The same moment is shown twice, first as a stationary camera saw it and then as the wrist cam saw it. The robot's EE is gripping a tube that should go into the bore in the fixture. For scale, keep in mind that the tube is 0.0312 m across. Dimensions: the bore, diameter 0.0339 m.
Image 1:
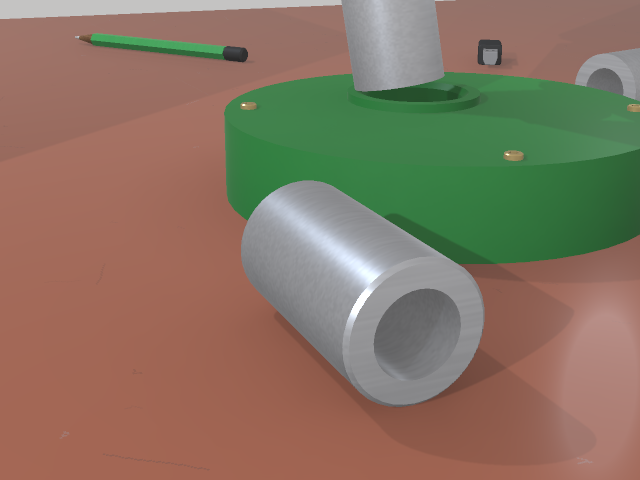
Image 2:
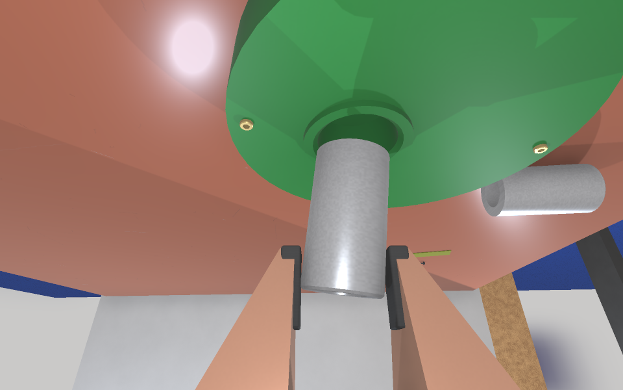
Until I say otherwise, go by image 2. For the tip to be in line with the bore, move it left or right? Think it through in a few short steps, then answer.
Tip at [352, 157], bore at [357, 145]
Gap along the axis ≈ 3.0 mm
Pushed straight in, it lands at [352, 151]
Its miss has a component of 6.0 px left
Scale that way ≈ 2.35 px/mm
Offset = 6.0 / 2.35 = 2.6 mm
So: right

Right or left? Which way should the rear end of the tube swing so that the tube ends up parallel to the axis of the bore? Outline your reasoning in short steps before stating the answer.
Tip at [352, 157]
50 mm back along its center line: [342, 275]
If it were straight, that would be at [361, 273]
The difference has a component of 19.4 px left
At about 2.74 px/mm, that's 19.4 / 2.74 = 7.1 mm
Its rear end leans asin(7.1 / 50) = 8° that way, so its tip points right
So: right

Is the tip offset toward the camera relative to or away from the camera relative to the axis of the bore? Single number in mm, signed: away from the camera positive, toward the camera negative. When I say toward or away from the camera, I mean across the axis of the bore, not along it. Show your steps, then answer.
Image 2: tip at [352, 157], bore at [357, 145]
Image 1: tip at [399, 82], bore at [413, 90]
Let g be the gap along the axis, d the offset away from image 2's camera, and s the offset to the right in image 2
s ≈ -2.5 mm
In image 2 it looks 4.9 mm out along the axis: 0.8 g + 0.59 d + 0.01 s = 4.9
In image 1 it looks -5.0 mm across the axis (right is positive): -0.83 d + 0.55 s = -5.0
Solving: g = 2.9 mm, d = 4.4 mm
So: 4.4

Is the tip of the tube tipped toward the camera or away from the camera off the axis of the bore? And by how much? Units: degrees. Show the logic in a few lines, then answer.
If it were straight, the tube would be seen about 56° from end-on
It's seen about 63° from end-on
Its rear end leans 63 - 56 = 7° away from the camera, so its tip points toward the camera
So: toward, 7°
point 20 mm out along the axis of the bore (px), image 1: [415, 32]
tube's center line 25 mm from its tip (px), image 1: [389, 8]
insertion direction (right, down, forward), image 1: [-0.01, 0.94, 0.34]
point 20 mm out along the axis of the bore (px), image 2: [361, 186]
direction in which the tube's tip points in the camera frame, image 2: [0.12, -0.93, 0.33]
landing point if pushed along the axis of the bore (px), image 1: [399, 90]
